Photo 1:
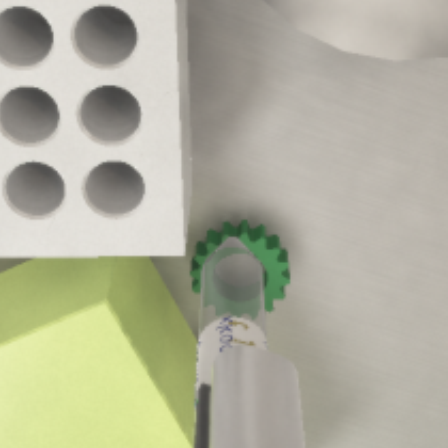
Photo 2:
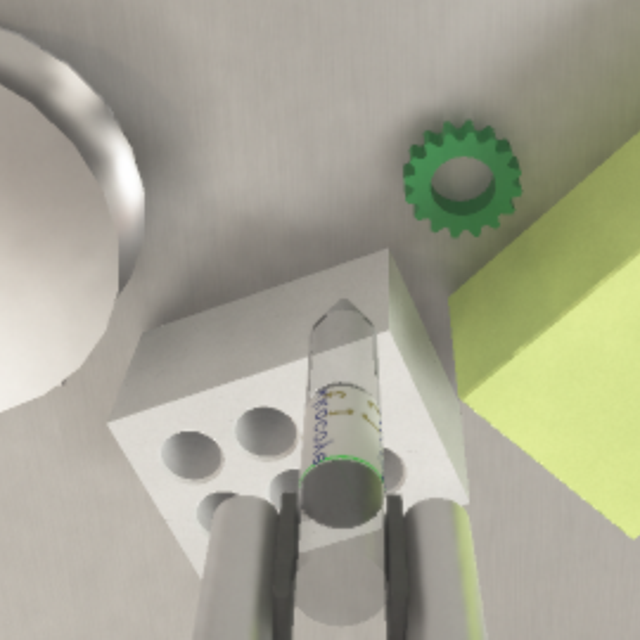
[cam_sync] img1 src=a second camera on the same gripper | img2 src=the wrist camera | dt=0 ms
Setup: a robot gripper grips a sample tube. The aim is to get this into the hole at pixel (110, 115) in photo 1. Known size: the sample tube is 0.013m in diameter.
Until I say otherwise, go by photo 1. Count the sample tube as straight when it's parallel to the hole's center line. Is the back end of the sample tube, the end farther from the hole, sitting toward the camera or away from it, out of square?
Away from it

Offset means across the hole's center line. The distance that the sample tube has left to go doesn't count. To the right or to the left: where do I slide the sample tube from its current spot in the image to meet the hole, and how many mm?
To the left, 31.6 mm

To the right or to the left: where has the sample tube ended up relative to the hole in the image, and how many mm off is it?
To the right, 31.6 mm

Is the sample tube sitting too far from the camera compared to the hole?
Yes

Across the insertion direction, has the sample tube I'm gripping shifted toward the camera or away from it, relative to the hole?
It has shifted away from the camera.
